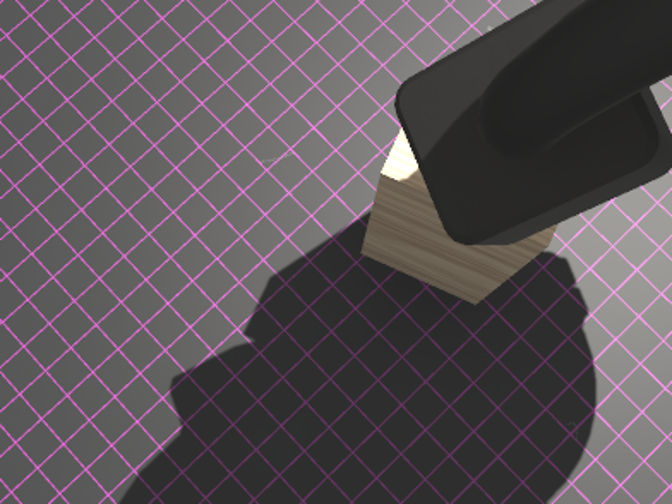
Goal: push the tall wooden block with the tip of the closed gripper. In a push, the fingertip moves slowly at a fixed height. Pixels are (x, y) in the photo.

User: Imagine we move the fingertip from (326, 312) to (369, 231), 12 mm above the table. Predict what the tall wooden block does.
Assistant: It slides, and turns clockwise by about 25° (seen from above).
